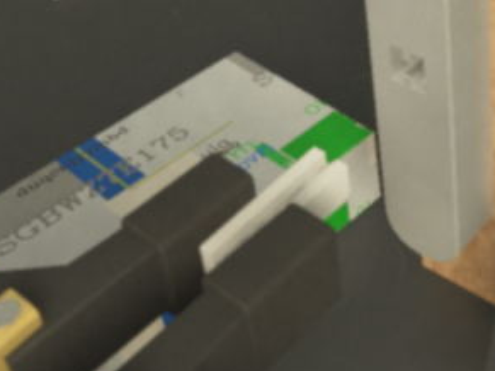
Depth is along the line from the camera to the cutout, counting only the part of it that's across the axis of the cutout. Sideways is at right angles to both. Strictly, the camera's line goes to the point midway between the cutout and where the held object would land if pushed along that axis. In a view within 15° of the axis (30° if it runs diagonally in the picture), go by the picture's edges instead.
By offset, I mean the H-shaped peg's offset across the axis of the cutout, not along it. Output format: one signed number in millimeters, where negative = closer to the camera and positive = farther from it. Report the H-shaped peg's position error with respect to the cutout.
4.6

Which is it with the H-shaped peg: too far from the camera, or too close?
Too far from the camera, 4.6 mm.

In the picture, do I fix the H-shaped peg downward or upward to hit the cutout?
Fix it upward in the picture.

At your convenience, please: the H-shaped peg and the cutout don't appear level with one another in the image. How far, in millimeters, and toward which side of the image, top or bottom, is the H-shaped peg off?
Toward the bottom, 5.4 mm

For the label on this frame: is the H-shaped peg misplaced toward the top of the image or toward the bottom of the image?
Bottom
